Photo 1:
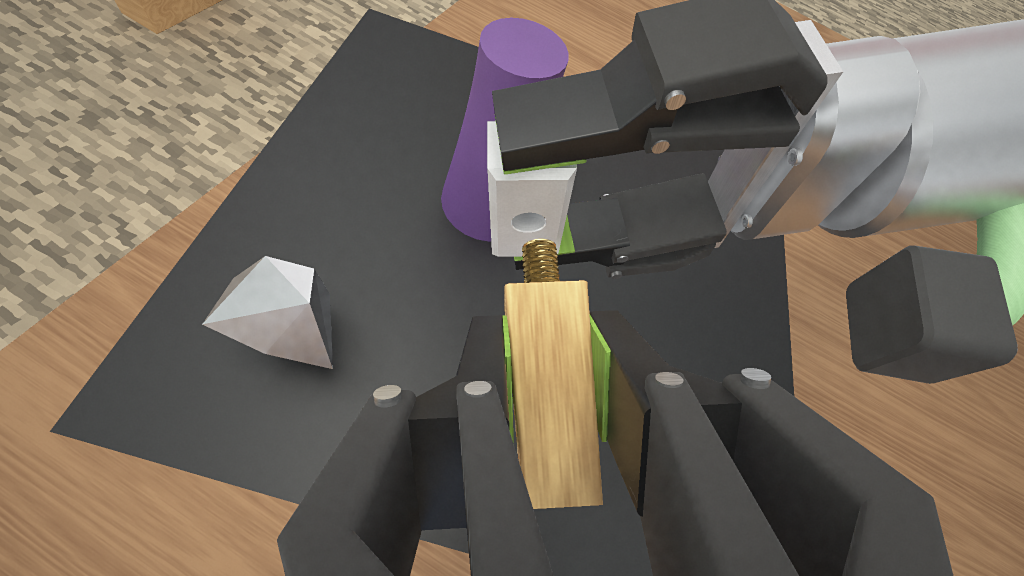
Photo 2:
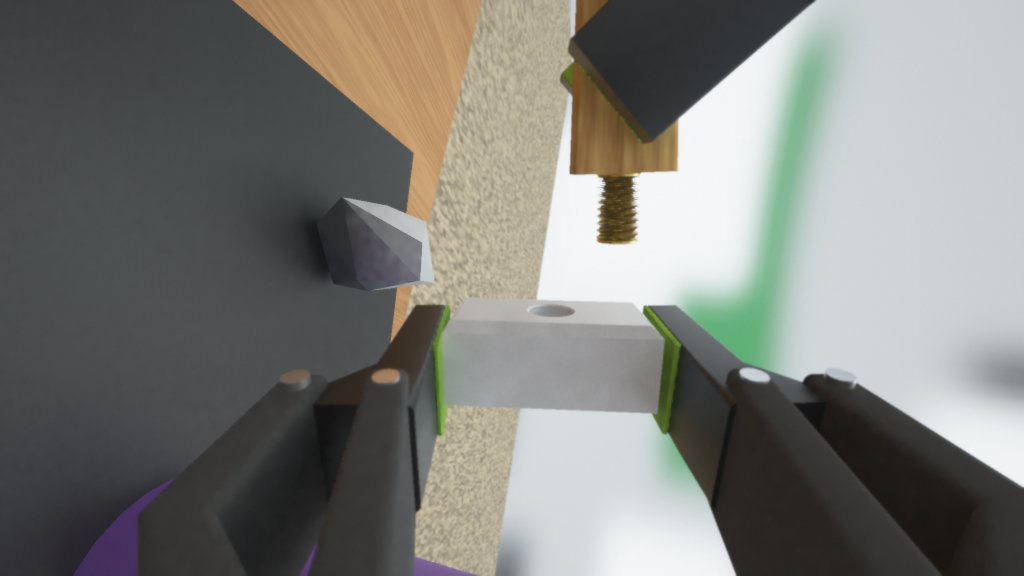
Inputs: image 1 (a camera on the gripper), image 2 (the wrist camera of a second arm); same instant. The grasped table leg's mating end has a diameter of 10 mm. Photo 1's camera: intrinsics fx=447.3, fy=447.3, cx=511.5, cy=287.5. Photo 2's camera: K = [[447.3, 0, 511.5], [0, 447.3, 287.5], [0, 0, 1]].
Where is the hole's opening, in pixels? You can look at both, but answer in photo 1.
(528, 222)

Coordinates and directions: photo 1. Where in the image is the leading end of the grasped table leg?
(539, 246)

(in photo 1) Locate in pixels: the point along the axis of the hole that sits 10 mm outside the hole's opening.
(529, 249)

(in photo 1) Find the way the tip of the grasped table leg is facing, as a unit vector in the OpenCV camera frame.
[-0.05, -0.92, 0.38]

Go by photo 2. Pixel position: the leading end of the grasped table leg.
(616, 241)

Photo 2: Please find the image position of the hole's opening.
(551, 310)

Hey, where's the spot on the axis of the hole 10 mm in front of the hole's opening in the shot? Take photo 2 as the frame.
(552, 270)

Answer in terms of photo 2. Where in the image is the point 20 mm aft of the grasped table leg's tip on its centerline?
(619, 151)

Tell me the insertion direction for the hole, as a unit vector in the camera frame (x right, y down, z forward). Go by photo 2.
[-0.02, 0.97, 0.22]

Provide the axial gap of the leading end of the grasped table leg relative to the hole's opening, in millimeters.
17 mm

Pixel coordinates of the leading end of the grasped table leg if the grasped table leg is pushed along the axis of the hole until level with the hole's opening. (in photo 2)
(611, 313)

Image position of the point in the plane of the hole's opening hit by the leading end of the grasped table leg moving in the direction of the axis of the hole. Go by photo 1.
(536, 195)

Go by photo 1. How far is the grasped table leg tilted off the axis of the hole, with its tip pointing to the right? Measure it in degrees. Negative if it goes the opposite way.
-2

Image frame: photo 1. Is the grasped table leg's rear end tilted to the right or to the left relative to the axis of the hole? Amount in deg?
right, 2°

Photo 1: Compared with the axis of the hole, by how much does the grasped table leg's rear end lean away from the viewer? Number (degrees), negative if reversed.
3

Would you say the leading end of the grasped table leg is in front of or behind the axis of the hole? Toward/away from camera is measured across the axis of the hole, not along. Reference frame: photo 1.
in front

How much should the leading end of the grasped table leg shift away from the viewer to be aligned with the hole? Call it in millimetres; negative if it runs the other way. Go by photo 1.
14
